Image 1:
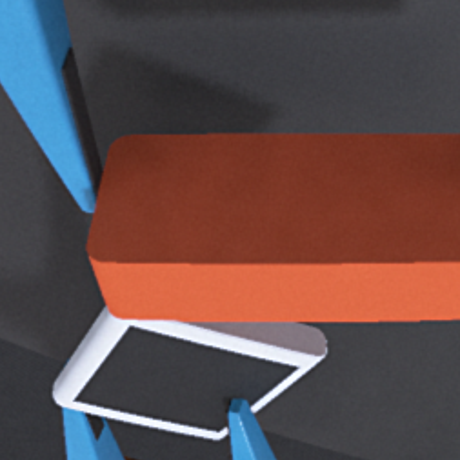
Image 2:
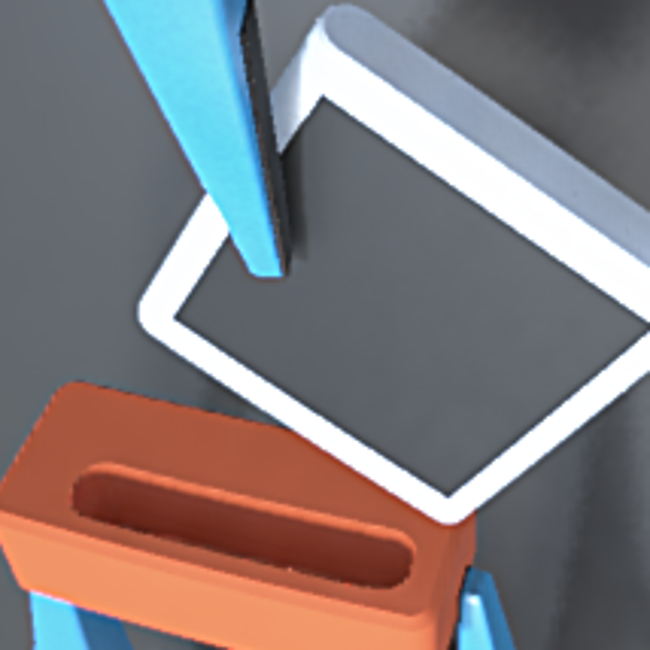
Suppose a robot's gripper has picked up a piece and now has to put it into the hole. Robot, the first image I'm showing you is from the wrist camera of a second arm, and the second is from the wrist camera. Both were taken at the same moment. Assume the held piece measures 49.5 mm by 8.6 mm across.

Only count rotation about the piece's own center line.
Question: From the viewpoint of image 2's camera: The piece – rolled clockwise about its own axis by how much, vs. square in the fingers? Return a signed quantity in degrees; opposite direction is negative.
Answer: 19

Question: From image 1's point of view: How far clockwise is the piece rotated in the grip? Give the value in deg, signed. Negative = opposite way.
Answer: -19
